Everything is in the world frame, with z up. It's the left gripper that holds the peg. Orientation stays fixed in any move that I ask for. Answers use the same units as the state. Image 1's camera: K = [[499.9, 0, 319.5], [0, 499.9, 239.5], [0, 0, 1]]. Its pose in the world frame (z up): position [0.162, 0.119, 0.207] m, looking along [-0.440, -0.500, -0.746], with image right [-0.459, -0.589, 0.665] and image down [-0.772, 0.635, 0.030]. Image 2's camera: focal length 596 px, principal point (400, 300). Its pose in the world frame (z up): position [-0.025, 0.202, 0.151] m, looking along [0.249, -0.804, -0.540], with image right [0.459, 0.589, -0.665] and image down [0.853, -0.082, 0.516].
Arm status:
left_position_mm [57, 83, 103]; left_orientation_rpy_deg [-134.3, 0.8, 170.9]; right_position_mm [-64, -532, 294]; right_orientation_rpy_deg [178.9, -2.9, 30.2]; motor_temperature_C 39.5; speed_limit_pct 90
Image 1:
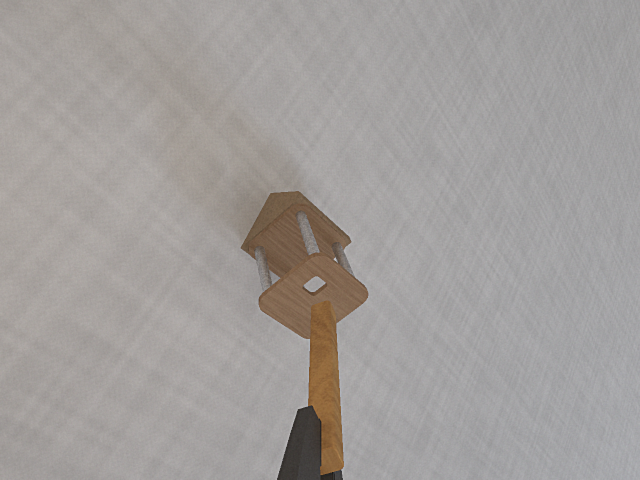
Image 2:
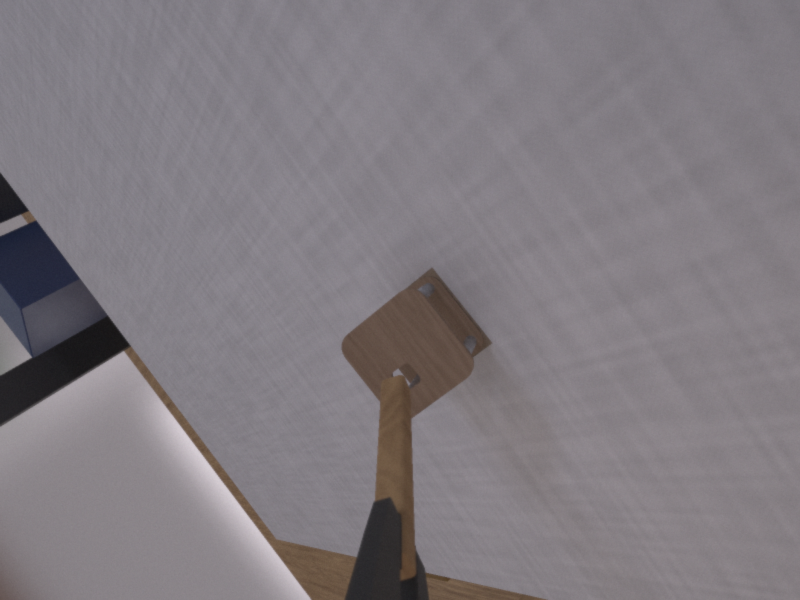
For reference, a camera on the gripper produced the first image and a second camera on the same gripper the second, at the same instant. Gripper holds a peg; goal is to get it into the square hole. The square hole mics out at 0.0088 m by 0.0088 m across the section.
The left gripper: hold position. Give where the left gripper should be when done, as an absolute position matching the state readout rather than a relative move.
[57, 83, 103]
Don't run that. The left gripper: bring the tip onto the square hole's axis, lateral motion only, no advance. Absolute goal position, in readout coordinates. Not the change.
[58, 83, 103]
